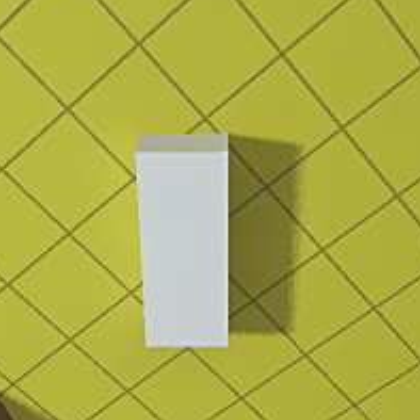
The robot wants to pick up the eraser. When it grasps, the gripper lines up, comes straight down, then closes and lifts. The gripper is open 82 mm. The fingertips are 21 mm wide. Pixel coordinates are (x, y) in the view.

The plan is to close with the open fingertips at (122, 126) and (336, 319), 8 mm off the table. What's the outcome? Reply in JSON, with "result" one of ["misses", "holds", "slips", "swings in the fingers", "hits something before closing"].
{"result": "holds"}
